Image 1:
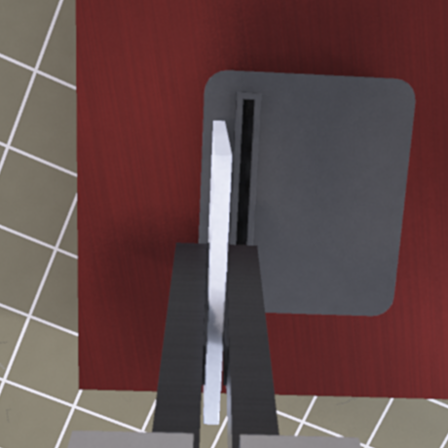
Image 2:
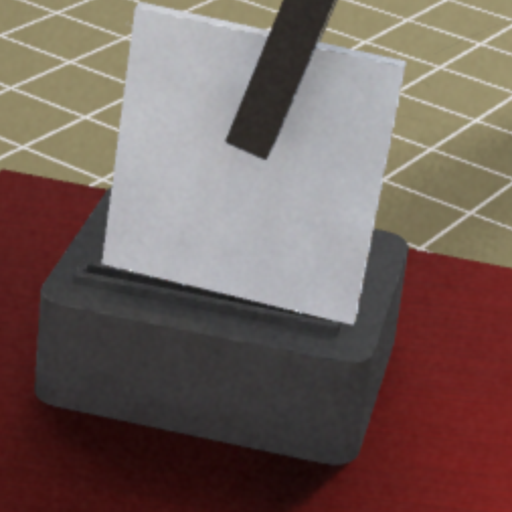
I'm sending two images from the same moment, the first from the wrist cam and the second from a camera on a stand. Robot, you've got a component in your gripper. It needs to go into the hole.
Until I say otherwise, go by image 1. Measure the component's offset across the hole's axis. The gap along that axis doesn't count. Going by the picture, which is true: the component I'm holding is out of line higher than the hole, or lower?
lower
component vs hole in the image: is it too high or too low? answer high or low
low
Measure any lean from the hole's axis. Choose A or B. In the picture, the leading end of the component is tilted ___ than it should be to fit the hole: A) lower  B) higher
B
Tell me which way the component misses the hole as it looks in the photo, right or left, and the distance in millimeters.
Left, 9.4 millimeters
